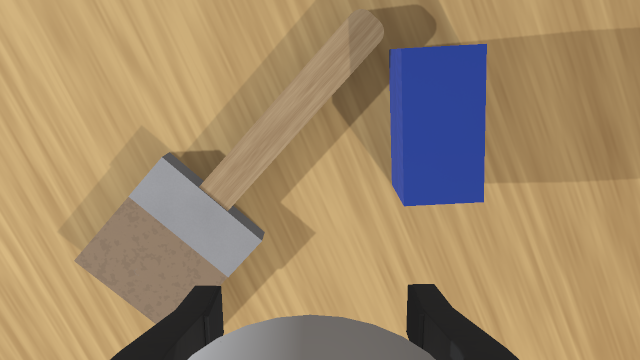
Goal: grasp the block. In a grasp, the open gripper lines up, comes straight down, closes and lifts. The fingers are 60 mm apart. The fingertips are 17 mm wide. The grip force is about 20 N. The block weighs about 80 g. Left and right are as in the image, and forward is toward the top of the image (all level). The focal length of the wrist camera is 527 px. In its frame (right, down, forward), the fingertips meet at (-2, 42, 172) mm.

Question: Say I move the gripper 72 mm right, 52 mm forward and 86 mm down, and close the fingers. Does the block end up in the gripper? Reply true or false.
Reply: false

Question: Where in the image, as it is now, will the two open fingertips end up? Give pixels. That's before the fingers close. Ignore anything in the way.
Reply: (406, 119) and (536, 118)

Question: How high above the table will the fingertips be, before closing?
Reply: 14 mm
